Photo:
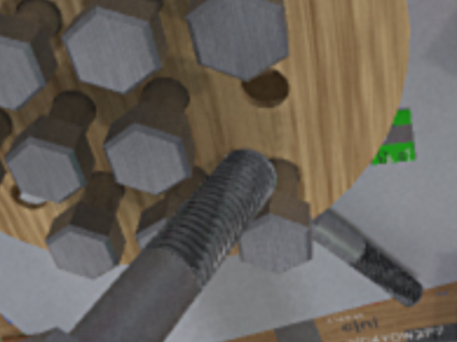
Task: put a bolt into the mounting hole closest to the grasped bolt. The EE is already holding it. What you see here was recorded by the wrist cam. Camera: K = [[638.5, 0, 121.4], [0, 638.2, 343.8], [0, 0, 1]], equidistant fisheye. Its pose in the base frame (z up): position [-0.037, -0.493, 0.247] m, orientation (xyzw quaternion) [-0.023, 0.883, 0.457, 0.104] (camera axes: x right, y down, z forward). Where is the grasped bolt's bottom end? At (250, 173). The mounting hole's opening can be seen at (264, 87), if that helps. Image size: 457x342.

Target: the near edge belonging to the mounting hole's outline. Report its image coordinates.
(266, 66)
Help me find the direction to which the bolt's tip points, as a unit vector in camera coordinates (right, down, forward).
[0.51, -0.64, 0.57]
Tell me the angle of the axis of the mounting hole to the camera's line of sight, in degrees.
31 degrees
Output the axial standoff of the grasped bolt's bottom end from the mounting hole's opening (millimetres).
55.1 mm
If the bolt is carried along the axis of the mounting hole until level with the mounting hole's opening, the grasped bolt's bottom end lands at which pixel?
(259, 72)
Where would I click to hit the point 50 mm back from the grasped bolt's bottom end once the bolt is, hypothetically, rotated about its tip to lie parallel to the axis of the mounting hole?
(233, 319)
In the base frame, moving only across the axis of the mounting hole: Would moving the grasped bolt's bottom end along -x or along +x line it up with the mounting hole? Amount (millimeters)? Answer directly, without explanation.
-x, 2.2 mm
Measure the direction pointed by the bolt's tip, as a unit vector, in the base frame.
[-0.32, 0.12, -0.94]
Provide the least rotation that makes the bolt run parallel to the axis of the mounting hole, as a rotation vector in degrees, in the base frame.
[-7, -19, 0]
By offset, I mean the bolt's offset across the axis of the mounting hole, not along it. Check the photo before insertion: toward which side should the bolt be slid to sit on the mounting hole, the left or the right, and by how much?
The right, 2.1 mm
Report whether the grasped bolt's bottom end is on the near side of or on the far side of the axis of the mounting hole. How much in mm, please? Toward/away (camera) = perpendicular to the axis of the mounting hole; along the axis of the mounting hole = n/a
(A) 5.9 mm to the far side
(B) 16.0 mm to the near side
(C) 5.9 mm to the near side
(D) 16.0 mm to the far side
C
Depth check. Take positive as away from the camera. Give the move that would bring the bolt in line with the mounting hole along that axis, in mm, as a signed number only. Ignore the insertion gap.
+5.9
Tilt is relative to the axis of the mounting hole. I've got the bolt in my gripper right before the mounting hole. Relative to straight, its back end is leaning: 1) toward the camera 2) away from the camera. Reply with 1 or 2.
1
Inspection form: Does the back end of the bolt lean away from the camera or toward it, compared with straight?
The back end leans 8° toward the camera.
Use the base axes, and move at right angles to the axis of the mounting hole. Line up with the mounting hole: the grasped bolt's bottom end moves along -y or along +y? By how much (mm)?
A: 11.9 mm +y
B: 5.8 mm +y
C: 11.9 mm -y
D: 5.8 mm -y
B
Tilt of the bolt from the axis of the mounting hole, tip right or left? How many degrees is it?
right, 18 degrees
